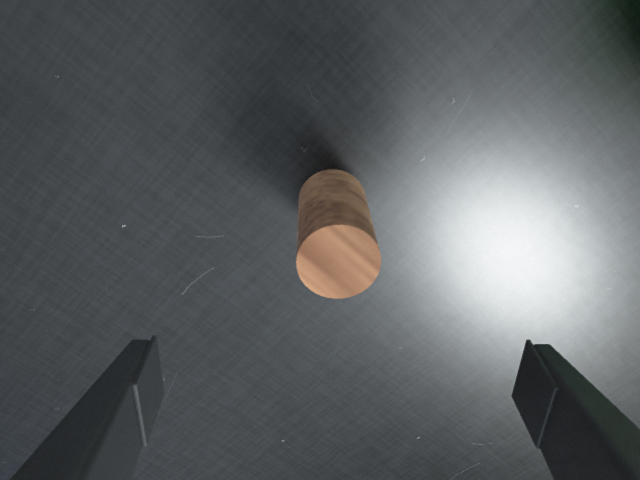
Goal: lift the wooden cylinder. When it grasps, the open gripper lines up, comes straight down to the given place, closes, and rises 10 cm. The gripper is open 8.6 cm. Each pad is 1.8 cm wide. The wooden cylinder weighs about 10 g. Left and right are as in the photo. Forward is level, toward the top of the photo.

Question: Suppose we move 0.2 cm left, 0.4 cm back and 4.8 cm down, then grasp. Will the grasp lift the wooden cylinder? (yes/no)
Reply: no

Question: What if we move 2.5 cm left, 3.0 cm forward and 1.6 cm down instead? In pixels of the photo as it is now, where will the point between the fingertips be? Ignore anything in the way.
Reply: [234, 225]

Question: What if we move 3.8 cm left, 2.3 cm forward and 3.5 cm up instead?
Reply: [116, 405]

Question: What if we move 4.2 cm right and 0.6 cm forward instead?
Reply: [518, 344]

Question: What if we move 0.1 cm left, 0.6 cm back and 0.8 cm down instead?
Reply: [337, 364]
